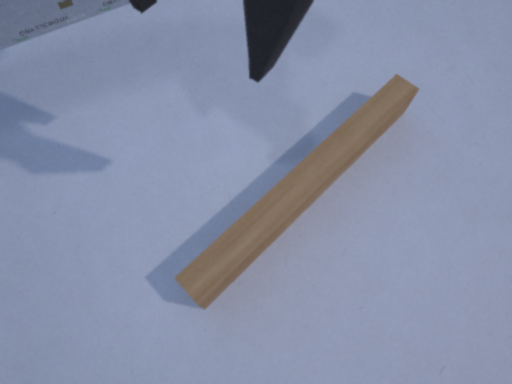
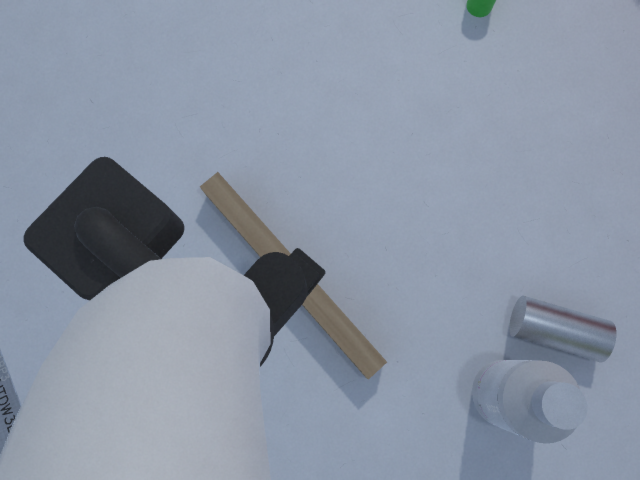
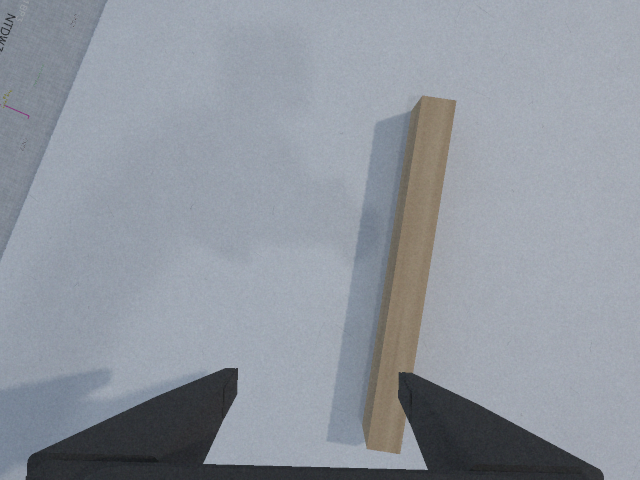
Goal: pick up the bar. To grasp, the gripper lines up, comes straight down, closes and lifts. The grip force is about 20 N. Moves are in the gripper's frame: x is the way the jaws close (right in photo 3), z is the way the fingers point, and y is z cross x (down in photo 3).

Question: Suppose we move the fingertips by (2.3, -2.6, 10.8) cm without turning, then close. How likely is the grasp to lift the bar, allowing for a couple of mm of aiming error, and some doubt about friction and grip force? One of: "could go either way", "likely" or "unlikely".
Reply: unlikely

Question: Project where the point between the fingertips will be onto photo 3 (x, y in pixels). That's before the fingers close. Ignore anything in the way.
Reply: (357, 274)

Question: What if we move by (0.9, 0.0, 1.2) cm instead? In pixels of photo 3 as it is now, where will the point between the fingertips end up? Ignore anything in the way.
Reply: (342, 371)

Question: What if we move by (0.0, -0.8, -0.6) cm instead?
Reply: (318, 365)
